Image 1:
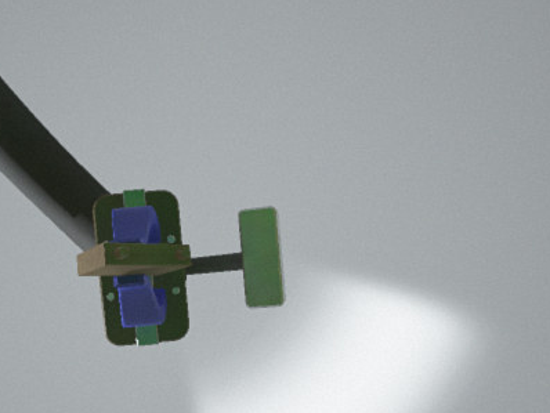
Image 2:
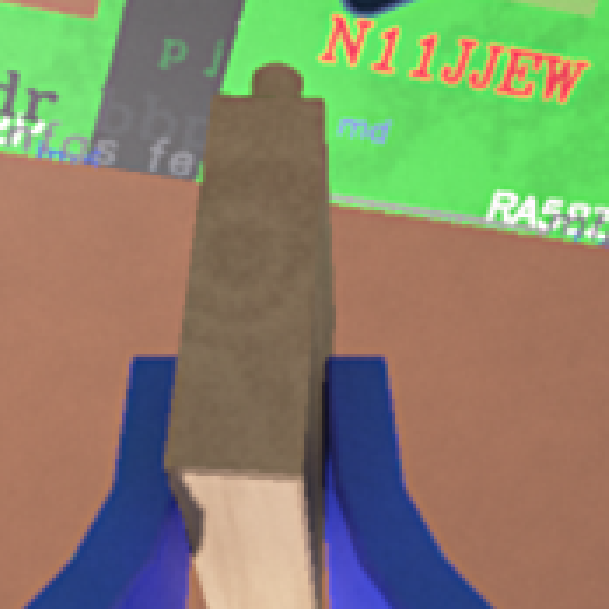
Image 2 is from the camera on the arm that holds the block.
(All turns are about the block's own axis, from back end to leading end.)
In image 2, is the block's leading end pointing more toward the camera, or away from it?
away
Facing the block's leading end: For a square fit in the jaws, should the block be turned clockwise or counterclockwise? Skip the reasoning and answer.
counterclockwise
